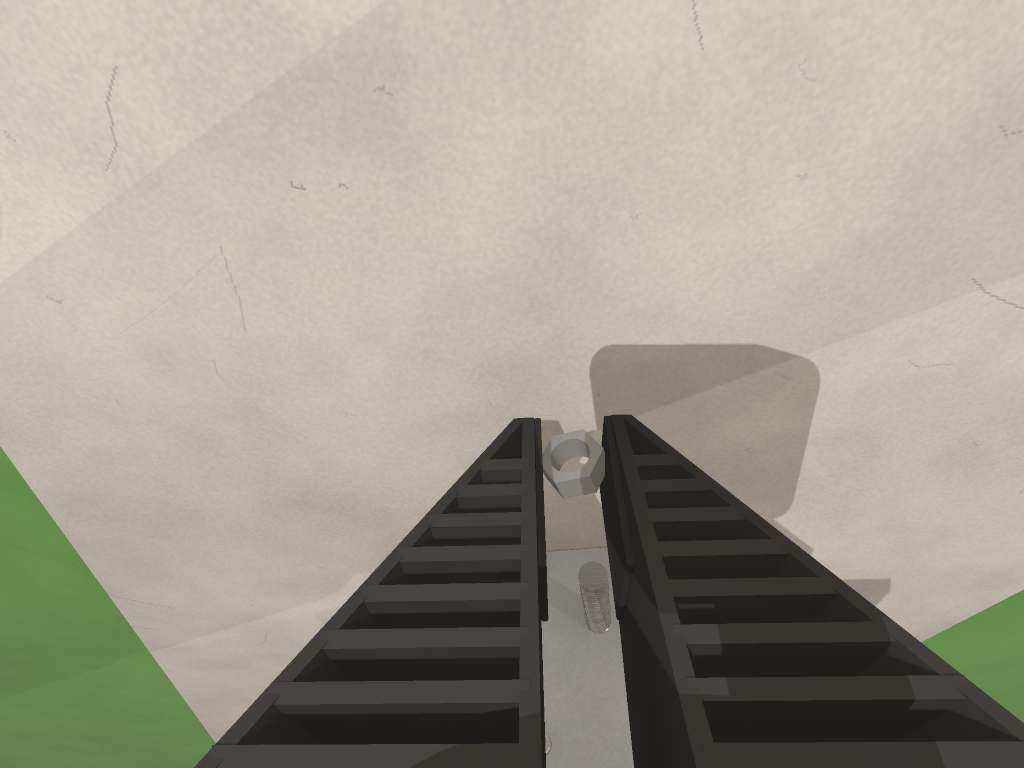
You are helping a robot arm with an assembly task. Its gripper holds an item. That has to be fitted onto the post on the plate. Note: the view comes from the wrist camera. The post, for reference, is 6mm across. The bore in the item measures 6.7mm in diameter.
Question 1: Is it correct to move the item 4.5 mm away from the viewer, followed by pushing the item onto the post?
Not yet. That move goes the wrong way. Tilt the item's tail end 11 degrees to the right, pivoting on its leading end. Move the item 4.5 mm toward the viewer. Then slide it straight on.
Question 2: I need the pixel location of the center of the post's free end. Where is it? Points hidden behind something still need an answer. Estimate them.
[592, 574]
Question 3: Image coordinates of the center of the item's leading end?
[577, 472]
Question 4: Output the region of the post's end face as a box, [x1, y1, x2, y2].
[578, 561, 607, 589]
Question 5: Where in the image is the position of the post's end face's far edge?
[591, 561]
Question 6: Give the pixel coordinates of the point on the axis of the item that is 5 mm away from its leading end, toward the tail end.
[570, 455]
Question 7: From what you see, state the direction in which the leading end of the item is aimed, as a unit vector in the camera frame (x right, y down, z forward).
[0.34, 0.67, 0.66]
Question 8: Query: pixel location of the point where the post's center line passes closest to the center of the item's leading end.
[583, 494]
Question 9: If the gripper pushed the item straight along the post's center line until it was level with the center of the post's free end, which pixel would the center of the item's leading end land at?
[588, 554]
